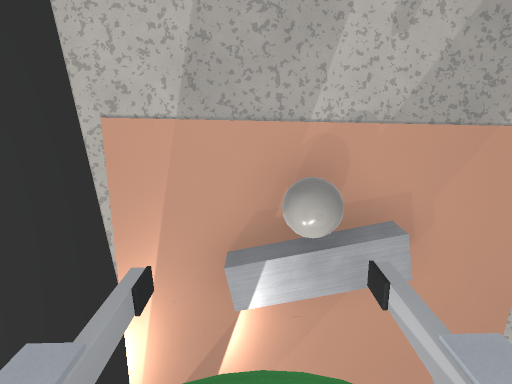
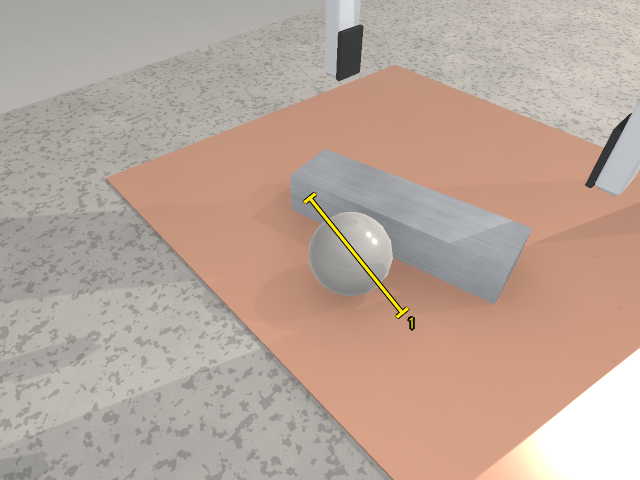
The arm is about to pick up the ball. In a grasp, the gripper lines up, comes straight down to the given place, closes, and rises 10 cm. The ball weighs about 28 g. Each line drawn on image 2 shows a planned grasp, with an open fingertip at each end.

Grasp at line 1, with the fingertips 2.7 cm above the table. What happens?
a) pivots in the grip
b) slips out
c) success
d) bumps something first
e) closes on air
c
